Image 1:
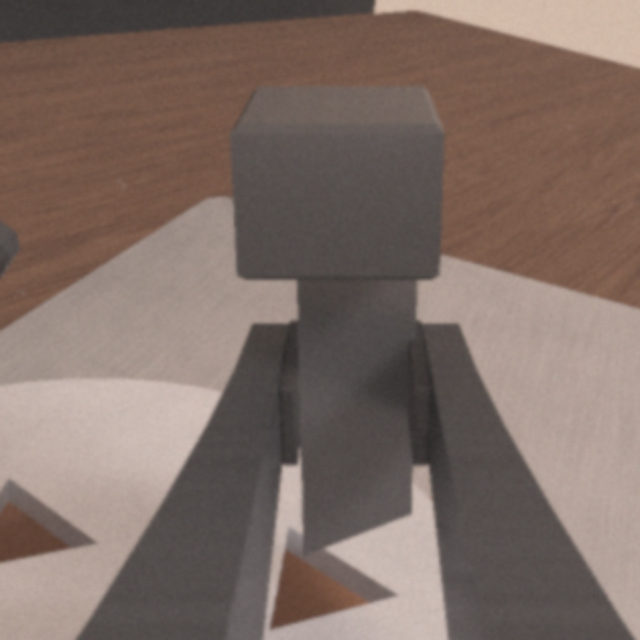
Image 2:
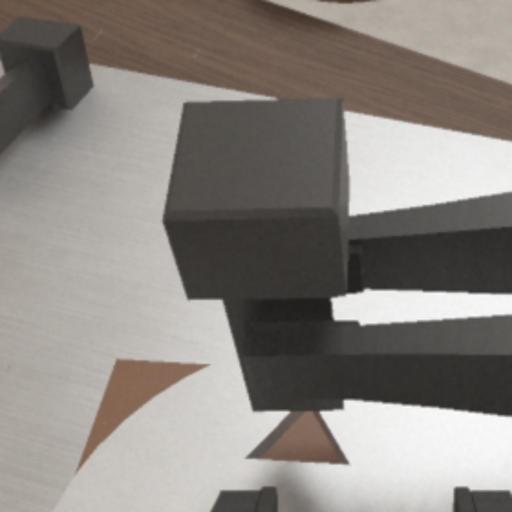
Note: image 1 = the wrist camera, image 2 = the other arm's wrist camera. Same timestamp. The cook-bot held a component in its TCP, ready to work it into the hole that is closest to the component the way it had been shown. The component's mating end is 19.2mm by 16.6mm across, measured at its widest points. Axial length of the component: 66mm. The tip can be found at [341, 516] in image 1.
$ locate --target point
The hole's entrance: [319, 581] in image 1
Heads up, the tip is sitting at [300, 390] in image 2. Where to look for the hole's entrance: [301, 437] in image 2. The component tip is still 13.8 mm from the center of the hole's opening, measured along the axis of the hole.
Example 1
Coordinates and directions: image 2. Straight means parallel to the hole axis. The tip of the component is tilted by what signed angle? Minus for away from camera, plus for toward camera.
-8.7°
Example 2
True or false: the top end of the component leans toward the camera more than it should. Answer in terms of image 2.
True
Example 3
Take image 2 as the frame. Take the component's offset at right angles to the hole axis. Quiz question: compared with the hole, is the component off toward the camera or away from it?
Away from it
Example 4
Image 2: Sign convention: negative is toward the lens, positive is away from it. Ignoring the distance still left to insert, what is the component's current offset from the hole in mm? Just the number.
1.5
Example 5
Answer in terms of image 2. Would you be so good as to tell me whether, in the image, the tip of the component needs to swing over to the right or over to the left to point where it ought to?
It needs to swing 3.7° over to the left.
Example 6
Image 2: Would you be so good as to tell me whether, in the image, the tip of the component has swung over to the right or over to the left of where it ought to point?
It has swung 3.7° over to the right.
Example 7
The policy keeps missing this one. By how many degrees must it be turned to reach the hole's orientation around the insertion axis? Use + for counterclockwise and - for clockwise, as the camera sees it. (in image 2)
-3.5°
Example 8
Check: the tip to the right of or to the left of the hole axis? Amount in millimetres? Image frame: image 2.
Right, 0.5 mm
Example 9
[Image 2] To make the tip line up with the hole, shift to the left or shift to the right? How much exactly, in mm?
Left, 0.5 mm
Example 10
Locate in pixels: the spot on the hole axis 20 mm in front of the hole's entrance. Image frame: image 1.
[337, 482]
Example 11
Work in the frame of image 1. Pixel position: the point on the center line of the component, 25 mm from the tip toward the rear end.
[340, 376]
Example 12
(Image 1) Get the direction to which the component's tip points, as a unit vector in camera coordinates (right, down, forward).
[0.00, 0.95, 0.32]
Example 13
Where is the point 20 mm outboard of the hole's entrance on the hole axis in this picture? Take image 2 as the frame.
[297, 375]
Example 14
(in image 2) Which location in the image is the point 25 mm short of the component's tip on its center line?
[286, 317]
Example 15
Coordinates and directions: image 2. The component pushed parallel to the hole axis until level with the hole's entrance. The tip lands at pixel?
[303, 432]
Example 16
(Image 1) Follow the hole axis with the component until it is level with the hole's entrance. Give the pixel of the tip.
[328, 584]
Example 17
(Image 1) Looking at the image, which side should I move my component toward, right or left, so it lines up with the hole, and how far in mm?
Left, 1.6 mm
